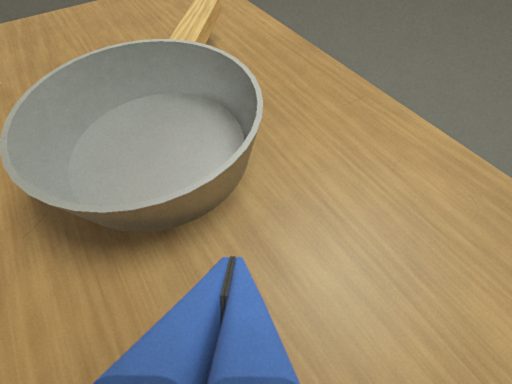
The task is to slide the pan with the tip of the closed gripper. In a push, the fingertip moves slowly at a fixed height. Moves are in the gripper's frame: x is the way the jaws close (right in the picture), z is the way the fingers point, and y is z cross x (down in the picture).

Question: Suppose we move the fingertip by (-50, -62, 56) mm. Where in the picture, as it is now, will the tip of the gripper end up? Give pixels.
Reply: (159, 135)

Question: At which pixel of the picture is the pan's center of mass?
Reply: (158, 130)

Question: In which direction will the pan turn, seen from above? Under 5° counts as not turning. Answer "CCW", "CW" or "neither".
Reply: neither

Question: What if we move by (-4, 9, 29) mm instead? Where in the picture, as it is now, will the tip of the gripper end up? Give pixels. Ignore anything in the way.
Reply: (230, 265)

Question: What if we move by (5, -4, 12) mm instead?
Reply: (246, 254)

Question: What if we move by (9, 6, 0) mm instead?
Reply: (253, 287)

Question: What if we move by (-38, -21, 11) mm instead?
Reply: (153, 220)

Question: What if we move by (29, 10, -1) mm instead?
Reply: (297, 298)

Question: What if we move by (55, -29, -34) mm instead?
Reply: (409, 238)
